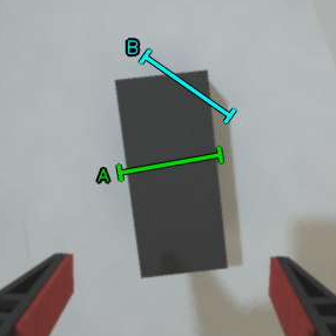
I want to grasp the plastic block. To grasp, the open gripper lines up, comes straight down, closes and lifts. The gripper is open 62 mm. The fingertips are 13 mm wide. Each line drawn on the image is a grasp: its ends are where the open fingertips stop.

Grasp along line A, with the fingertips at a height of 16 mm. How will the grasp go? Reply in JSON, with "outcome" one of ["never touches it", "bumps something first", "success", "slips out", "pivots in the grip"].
{"outcome": "success"}
